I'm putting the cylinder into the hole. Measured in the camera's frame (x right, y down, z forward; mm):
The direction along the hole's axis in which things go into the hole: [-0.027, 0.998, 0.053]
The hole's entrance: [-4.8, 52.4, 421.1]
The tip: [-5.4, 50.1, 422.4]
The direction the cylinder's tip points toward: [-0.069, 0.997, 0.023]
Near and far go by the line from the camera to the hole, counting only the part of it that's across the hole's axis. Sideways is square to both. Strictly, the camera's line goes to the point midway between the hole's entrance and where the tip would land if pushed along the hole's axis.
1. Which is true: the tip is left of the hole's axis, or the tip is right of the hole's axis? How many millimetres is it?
Left, 0.7 mm

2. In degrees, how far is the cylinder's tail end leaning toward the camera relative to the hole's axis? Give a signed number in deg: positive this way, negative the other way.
-2

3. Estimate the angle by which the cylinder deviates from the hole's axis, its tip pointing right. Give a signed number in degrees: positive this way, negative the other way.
-2

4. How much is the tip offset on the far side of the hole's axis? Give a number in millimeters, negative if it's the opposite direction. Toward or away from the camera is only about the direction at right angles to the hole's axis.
1.4
